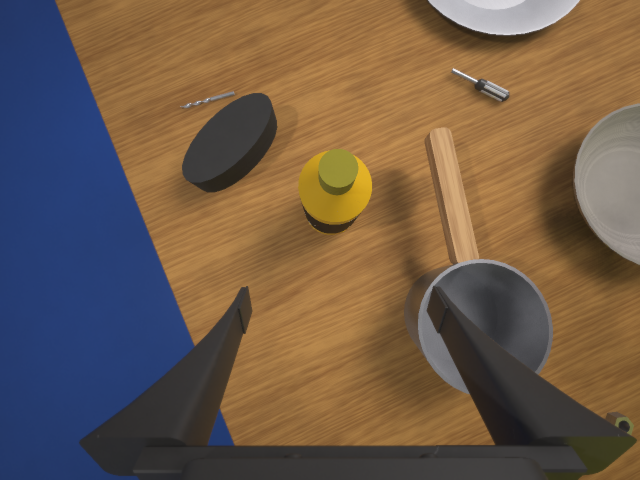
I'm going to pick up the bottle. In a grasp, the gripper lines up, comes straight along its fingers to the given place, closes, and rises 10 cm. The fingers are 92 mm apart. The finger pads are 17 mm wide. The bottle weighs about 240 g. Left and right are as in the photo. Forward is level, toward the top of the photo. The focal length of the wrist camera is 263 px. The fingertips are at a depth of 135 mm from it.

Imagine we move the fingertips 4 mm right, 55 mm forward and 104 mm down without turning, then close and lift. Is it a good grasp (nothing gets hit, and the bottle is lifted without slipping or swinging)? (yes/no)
no

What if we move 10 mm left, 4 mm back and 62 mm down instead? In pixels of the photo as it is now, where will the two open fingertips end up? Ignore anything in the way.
(258, 293) and (381, 293)

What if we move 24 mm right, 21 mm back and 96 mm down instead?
(306, 309) and (412, 309)
